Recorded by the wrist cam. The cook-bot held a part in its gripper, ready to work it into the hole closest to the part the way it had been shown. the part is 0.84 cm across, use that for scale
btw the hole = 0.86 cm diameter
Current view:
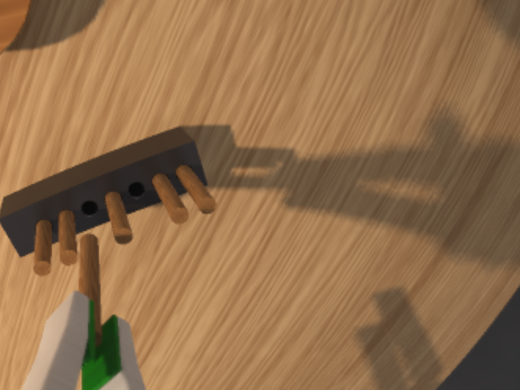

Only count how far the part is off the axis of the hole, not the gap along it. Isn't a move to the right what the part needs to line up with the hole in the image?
Yes

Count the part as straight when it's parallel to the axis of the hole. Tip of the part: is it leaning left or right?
Right.

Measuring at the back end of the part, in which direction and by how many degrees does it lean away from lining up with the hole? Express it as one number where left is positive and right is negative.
+4°
